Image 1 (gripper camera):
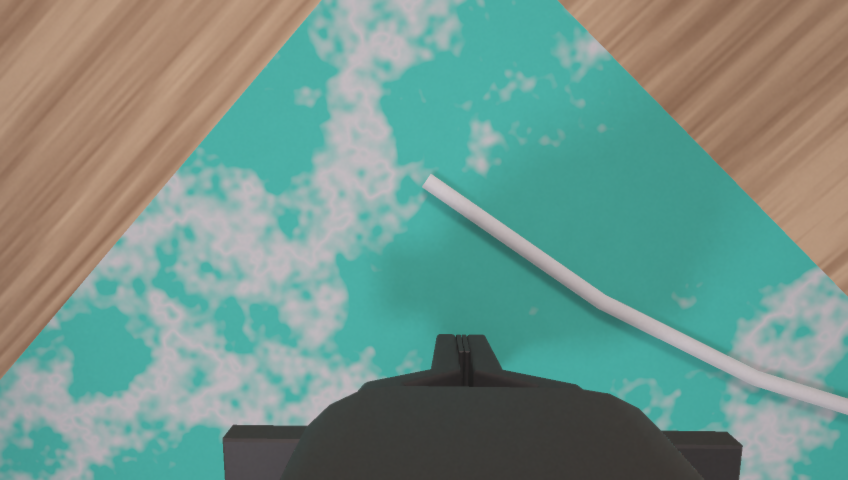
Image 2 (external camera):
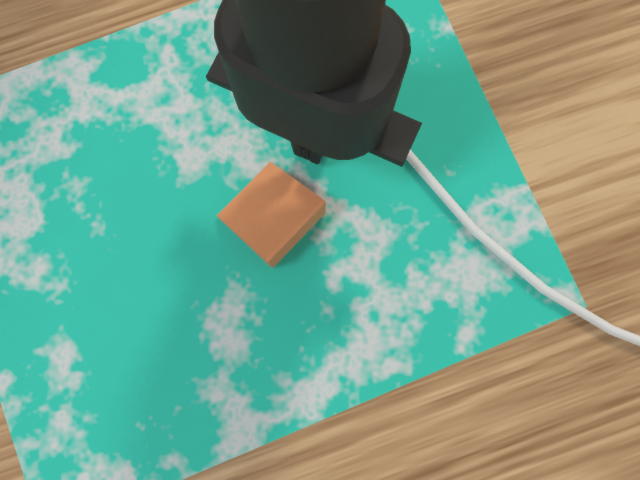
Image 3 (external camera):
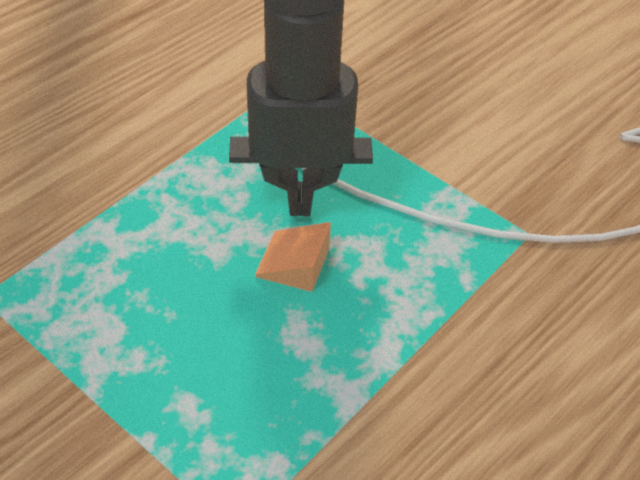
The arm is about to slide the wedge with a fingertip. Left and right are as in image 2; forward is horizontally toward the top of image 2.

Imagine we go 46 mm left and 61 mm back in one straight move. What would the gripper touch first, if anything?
The wedge
